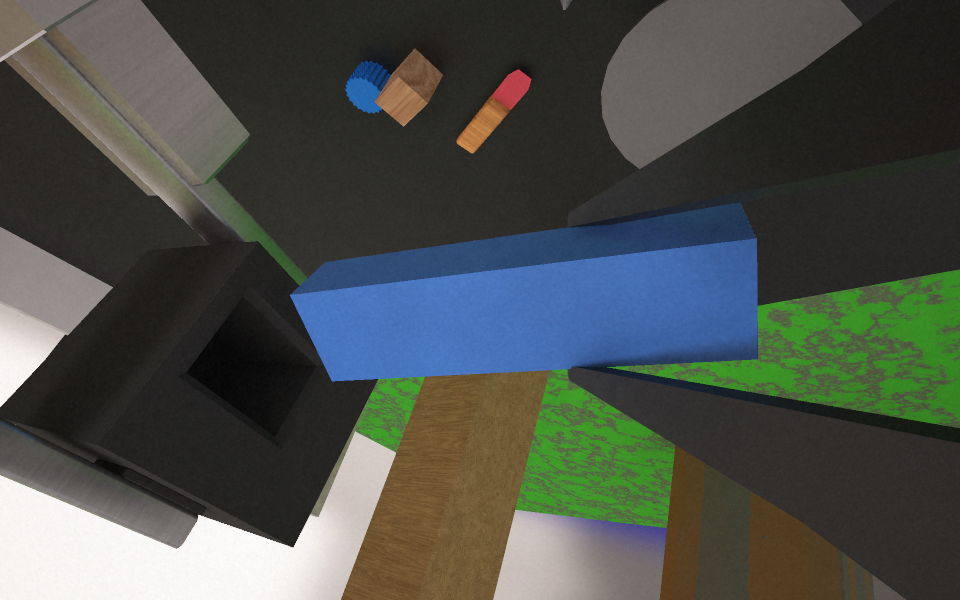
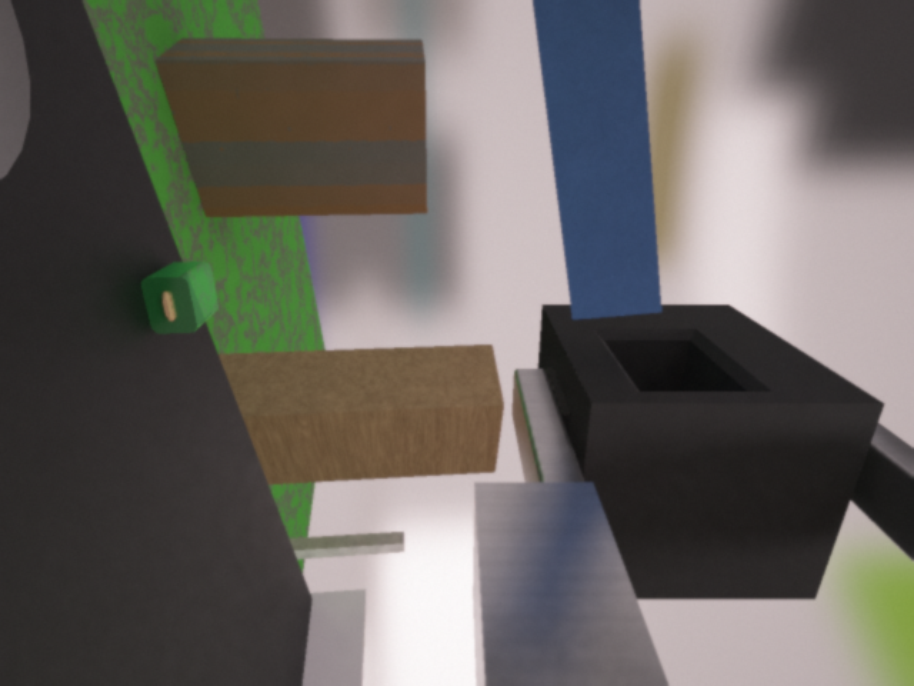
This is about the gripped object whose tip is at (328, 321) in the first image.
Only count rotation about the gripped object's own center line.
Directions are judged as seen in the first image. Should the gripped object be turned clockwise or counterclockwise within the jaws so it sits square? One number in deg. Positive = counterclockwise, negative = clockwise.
-31
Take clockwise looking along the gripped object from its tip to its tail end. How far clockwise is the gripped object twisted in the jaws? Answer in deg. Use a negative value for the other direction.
+31
